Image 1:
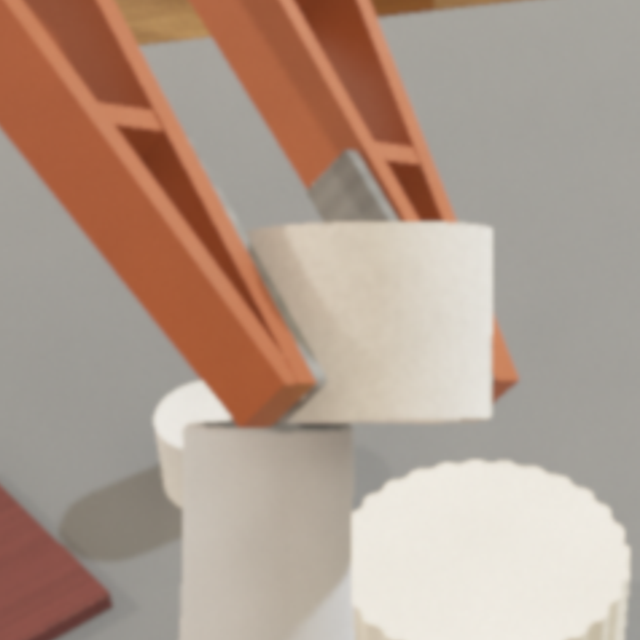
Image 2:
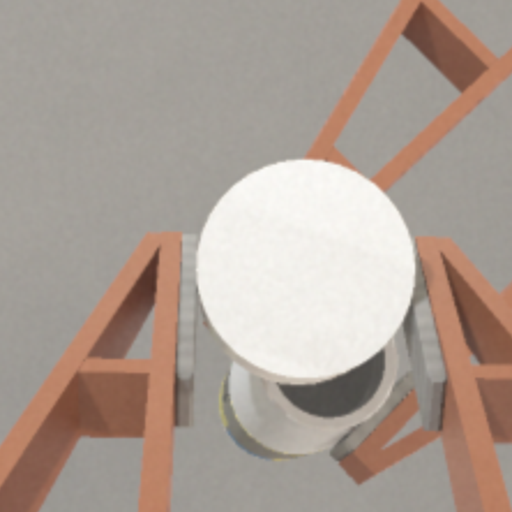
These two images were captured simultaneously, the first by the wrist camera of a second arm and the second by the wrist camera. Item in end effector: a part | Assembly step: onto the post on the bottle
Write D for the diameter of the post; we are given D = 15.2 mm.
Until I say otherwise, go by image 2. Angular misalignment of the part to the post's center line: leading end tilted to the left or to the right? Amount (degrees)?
Right, 1 deg
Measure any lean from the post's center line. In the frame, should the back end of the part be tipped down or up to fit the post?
up
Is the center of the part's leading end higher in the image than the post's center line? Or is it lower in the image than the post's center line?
Higher
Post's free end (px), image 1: [267, 424]
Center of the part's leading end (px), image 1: [364, 420]
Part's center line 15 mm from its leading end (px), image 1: [365, 245]
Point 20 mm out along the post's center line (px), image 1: [268, 194]
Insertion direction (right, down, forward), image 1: [0.01, 0.99, 0.14]
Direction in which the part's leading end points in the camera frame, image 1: [0.01, 0.99, 0.11]
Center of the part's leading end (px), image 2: [296, 284]
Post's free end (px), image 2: [328, 359]
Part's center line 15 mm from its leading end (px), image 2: [305, 268]
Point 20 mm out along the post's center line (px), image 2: [350, 342]
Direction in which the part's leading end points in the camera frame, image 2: [-0.01, 0.16, 0.99]
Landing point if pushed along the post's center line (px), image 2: [296, 285]
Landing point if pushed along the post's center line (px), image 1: [364, 425]
